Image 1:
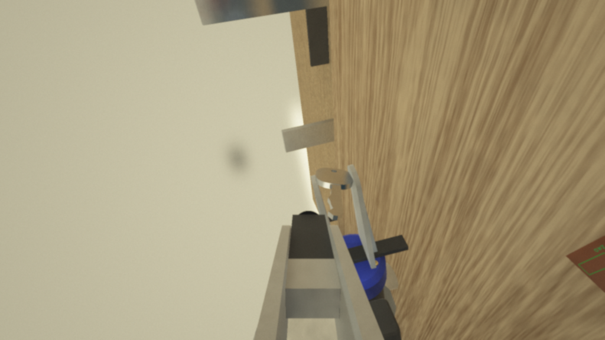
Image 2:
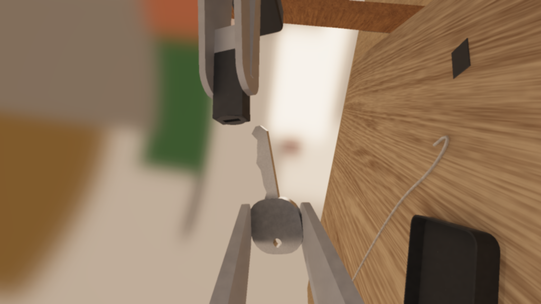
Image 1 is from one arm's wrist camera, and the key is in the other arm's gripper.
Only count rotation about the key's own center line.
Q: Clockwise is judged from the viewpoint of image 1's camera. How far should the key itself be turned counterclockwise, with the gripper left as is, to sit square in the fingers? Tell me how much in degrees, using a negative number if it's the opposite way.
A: 21
